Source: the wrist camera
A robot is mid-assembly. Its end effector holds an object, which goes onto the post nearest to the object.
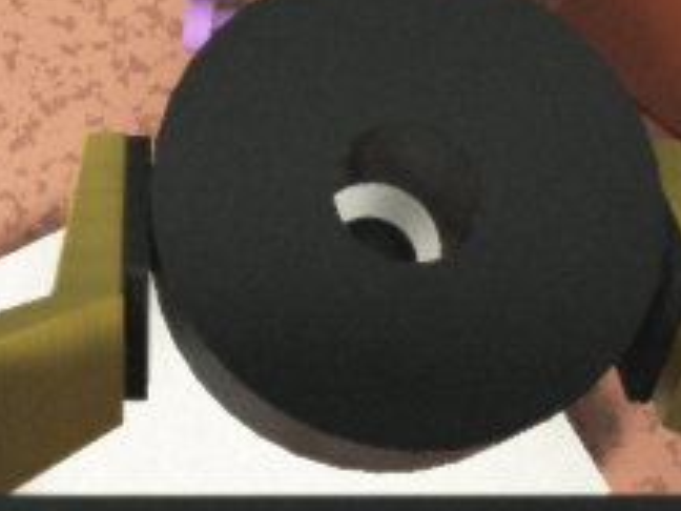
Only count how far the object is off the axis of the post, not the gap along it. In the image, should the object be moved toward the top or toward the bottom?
Bottom
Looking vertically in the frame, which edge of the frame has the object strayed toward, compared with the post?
The top edge
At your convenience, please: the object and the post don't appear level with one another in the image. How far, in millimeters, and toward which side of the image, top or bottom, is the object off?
Toward the top, 1 mm
